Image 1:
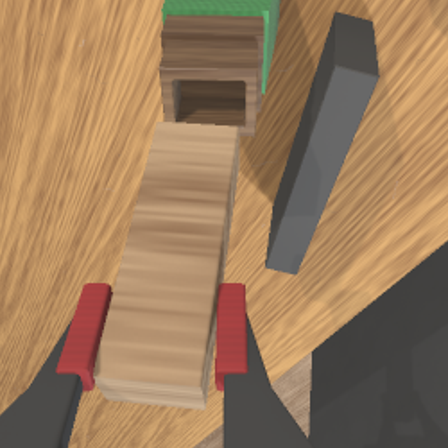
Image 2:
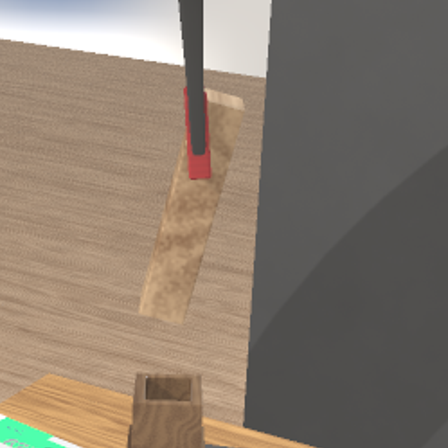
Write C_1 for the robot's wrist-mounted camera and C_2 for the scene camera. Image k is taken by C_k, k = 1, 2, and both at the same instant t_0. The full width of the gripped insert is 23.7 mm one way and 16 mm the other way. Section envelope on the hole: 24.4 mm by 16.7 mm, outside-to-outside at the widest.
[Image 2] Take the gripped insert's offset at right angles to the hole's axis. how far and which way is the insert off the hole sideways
3.3 mm left
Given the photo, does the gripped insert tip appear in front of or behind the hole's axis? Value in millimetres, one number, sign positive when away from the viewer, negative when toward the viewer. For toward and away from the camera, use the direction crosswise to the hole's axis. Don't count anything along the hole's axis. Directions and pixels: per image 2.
-0.9
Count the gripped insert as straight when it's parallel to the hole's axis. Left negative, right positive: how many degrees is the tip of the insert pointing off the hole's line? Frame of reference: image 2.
-13°
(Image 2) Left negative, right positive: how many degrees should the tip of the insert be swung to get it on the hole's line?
13°
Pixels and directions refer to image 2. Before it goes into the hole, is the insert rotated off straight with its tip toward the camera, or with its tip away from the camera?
It's rotated with its tip away from the camera.
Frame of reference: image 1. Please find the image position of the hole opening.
[209, 104]
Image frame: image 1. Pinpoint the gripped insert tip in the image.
[199, 144]
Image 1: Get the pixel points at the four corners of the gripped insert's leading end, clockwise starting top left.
[156, 121], [239, 126], [239, 166], [163, 161]
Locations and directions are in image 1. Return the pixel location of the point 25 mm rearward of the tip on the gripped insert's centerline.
[186, 211]
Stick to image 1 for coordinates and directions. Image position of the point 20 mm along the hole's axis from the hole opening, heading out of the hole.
[205, 135]
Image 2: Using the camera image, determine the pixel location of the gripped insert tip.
[162, 307]
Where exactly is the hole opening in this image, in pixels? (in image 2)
[168, 388]
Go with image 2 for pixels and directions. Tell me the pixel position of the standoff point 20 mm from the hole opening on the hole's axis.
[170, 335]
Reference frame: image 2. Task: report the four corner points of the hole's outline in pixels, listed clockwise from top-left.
[146, 376], [191, 377], [191, 400], [144, 399]
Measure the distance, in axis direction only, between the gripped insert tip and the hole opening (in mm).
30.5
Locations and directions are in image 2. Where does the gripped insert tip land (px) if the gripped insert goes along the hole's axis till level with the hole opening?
[159, 388]
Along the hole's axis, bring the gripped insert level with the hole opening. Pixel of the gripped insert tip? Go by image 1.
[206, 95]
